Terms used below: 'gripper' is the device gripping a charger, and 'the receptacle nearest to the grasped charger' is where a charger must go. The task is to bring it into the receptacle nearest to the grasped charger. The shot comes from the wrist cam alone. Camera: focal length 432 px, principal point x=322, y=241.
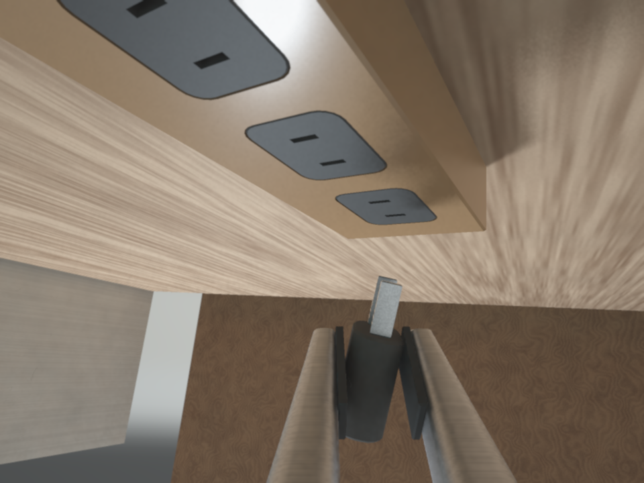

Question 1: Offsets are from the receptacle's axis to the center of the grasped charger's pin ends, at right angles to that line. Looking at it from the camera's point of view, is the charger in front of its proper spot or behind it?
behind

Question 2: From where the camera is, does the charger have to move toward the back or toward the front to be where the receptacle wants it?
front

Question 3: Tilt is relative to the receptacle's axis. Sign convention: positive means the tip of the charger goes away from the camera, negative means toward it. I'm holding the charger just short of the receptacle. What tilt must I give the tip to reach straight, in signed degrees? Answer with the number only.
16

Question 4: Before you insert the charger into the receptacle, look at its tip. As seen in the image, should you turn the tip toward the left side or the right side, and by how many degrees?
The left side, 9 degrees

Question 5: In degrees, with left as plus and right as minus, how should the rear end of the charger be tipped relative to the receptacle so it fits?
-9°

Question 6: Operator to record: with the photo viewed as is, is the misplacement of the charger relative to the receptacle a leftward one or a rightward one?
Rightward

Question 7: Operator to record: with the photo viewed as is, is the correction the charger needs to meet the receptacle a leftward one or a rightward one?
Leftward
